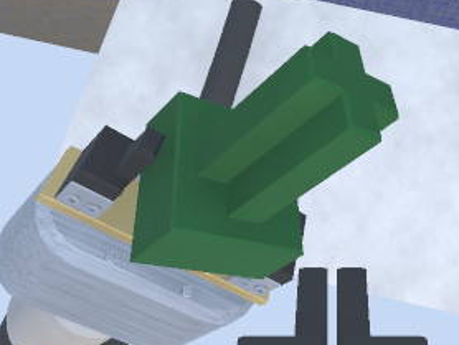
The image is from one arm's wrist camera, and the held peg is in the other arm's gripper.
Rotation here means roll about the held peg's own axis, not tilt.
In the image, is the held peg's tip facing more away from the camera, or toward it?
Toward
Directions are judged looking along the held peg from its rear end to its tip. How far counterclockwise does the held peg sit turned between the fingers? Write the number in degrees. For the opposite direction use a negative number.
-17
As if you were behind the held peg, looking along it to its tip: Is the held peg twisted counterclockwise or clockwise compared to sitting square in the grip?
Clockwise
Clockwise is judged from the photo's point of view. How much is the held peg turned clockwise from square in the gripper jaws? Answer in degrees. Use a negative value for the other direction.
-17
